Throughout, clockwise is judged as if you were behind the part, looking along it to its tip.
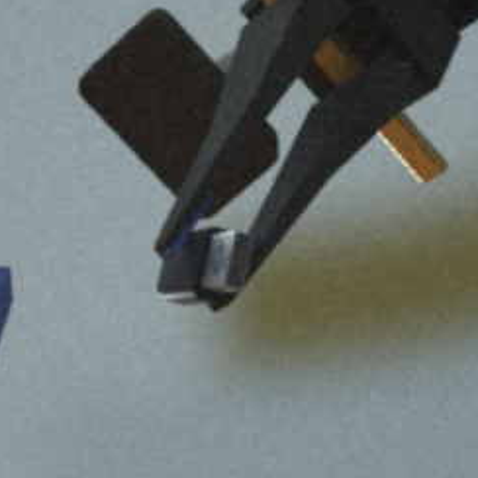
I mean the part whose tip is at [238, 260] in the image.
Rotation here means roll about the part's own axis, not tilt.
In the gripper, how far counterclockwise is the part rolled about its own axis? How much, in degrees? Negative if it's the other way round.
-29
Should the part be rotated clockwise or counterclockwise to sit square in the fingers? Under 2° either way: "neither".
Counterclockwise
